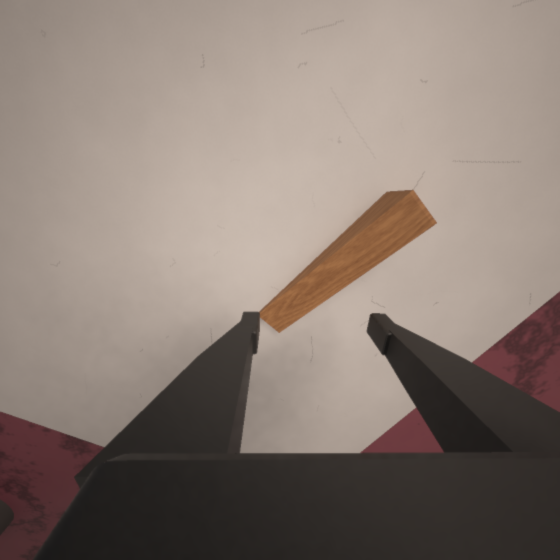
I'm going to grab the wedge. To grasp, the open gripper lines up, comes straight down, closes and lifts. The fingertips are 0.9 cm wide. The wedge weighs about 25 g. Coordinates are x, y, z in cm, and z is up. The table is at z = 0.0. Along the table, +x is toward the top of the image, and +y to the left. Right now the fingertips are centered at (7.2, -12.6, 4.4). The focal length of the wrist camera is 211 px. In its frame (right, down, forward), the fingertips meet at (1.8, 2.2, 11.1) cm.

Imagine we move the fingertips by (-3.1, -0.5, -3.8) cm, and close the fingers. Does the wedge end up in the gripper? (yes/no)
no

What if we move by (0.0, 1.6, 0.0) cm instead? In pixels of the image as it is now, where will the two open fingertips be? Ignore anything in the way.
(229, 321) and (337, 323)

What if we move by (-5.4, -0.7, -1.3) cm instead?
(274, 380) and (358, 380)

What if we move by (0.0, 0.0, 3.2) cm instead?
(254, 367) and (401, 368)

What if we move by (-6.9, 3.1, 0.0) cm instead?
(215, 415) and (304, 415)

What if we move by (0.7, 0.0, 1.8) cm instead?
(256, 330) and (386, 331)

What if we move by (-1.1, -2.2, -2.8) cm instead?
(296, 312) and (380, 313)

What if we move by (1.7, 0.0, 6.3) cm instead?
(236, 412) and (495, 413)
